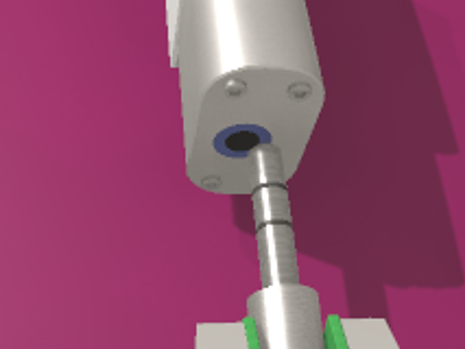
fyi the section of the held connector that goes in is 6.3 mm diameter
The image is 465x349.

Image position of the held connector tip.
[264, 149]
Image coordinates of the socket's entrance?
[242, 141]
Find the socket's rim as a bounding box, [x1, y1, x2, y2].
[224, 130, 260, 151]
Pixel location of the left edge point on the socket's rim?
[224, 143]
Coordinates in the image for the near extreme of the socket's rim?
[240, 131]
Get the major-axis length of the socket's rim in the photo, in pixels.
35
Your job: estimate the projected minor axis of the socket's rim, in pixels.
20
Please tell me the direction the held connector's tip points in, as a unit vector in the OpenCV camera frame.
[-0.02, -0.88, 0.47]
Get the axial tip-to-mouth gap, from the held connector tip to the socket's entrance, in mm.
2.3
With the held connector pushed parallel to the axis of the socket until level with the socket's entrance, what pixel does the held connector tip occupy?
[262, 139]
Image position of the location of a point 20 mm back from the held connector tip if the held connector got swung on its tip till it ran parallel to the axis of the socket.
[276, 246]
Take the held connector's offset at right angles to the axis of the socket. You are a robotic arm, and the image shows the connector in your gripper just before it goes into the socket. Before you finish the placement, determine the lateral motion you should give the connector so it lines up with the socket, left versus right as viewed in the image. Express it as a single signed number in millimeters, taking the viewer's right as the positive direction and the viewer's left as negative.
-3.8 mm
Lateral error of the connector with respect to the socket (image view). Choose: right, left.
Right
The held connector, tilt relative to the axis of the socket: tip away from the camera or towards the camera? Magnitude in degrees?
0°
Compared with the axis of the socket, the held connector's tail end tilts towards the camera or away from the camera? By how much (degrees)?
0°
